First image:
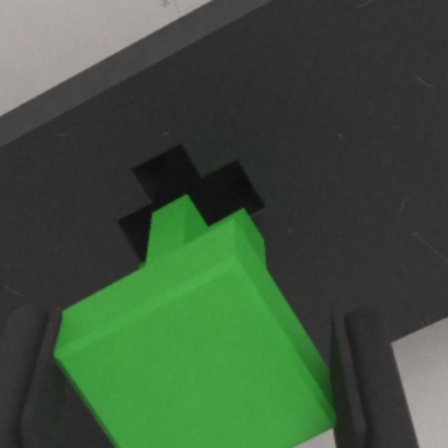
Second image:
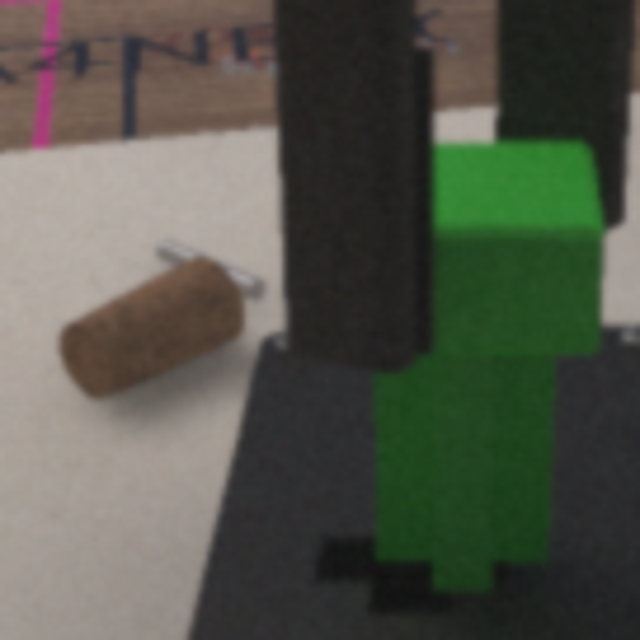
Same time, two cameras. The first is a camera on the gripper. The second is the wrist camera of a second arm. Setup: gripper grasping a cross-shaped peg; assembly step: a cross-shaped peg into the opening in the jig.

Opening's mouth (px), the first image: [190, 215]
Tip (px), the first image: [201, 252]
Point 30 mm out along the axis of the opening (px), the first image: [173, 294]
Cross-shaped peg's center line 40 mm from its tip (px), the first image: [197, 374]
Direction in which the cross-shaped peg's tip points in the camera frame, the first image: [0.04, -0.31, 0.95]
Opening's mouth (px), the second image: [414, 557]
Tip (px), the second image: [462, 546]
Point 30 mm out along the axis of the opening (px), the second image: [403, 330]
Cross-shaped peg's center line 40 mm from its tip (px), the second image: [466, 224]
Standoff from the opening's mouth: 2.2 mm
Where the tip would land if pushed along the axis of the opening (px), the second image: [463, 562]
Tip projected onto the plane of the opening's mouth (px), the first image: [202, 247]
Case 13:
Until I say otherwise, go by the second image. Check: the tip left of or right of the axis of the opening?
Right
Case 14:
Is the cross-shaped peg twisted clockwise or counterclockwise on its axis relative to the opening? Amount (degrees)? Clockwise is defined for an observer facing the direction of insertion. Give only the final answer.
Counterclockwise, 1°
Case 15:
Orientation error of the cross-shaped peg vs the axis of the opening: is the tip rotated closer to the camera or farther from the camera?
Closer
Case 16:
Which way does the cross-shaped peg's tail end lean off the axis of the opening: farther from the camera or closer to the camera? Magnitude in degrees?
Farther, 3°
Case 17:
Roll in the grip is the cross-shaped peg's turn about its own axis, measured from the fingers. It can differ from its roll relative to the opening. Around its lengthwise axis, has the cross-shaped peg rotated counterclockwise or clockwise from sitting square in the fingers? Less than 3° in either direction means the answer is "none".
Counterclockwise
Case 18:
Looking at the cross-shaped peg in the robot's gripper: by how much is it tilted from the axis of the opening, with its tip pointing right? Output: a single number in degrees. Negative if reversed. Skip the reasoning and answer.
-2
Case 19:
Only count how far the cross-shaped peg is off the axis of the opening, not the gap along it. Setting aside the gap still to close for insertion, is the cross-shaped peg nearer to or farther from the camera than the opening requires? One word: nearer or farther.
nearer
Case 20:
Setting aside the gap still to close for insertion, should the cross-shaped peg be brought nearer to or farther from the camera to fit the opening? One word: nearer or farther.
farther
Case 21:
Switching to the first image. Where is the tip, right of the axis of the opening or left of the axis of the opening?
Right
